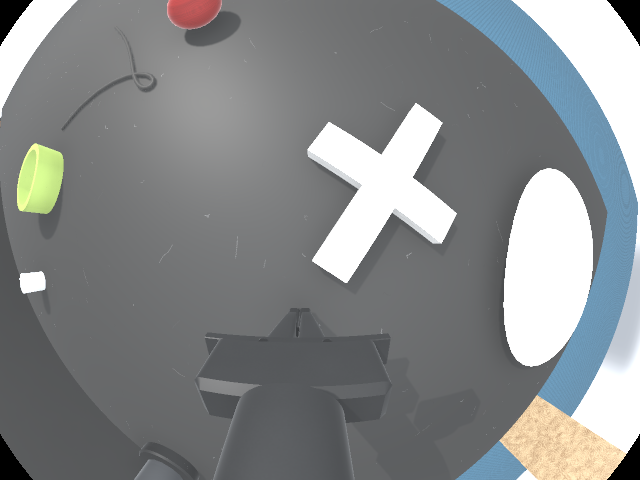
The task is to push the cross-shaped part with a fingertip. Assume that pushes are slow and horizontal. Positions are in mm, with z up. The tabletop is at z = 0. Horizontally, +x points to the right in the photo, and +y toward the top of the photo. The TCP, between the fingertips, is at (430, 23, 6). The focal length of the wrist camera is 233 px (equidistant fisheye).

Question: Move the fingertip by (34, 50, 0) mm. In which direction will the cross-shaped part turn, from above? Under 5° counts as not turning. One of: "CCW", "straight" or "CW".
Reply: straight
